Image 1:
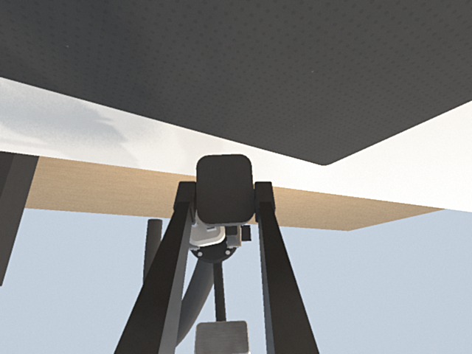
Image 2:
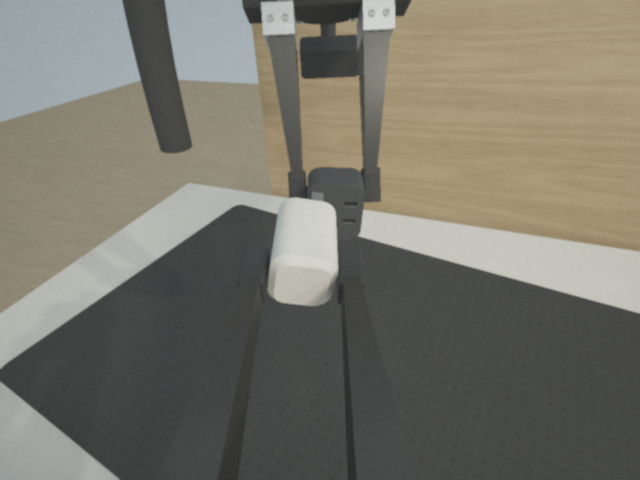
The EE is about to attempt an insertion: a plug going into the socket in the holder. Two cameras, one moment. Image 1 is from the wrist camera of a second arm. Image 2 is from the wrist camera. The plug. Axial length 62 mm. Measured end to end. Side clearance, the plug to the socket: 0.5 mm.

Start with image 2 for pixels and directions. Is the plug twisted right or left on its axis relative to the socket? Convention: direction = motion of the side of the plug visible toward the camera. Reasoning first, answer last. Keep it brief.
Across its tip, its midline runs from (291, 199) to (321, 203)
Matched to the socket, that would run from (291, 201) to (321, 201)
So it's rolled about 9° right
Final answer: right

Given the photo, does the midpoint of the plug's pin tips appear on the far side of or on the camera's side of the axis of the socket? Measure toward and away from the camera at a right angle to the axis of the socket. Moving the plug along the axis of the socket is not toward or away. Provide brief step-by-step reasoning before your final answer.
Tip at (306, 201), socket at (341, 212)
Gap along the axis ≈ 9.5 mm
Pushed straight in, it lands at (307, 191)
Its miss has a component of 21.3 px towards the camera
Scale that way ≈ 1.4 px/mm
Offset = 21.3 / 1.4 = 15.2 mm
Final answer: camera's side

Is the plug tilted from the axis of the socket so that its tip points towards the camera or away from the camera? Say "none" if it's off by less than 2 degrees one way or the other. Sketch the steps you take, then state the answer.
If it were straight, the plug would be seen about 35° from end-on
It's seen about 35° from end-on
Its rear end leans 35 - 35 = 0°
Final answer: none
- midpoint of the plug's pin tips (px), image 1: (201, 220)
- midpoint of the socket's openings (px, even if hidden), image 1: (230, 194)
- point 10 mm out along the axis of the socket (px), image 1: (230, 197)
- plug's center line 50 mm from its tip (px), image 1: (206, 226)
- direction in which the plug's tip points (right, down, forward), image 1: [0.04, -0.26, -0.96]
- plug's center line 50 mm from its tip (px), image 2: (302, 266)
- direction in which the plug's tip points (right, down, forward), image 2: [0.01, -0.66, 0.75]
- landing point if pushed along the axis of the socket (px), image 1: (200, 218)
